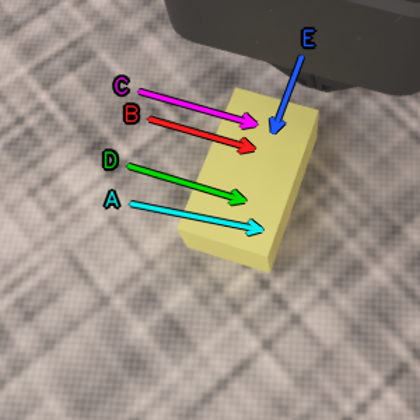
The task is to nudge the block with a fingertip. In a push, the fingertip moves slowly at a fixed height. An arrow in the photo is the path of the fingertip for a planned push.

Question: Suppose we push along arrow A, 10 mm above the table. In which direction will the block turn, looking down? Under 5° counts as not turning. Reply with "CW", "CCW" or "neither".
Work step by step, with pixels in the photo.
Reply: The push goes from [131, 203] to [260, 229].
In the photo, it goes mostly right.
The center of mass is at [252, 179].
The push's line passes below the center of mass.
Pushing right, below the center of mass, turns it counterclockwise.
Answer: CCW
